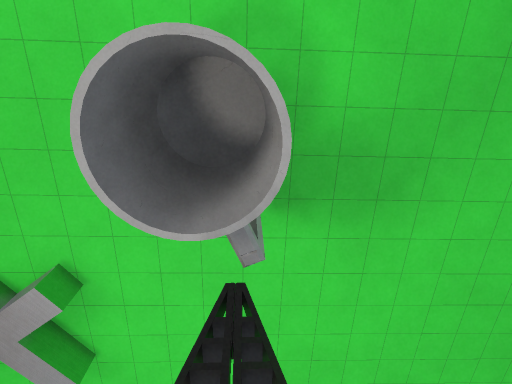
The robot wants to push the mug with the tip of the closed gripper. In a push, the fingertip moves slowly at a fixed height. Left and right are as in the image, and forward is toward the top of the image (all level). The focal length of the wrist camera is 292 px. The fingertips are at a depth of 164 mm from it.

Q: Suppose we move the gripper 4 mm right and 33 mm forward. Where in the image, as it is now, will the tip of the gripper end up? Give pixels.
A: [241, 238]

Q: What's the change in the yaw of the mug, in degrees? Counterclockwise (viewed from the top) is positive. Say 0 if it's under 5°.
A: 7

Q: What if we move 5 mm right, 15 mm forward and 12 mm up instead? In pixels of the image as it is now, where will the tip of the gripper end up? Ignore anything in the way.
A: [244, 281]

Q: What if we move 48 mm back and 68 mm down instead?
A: [239, 281]
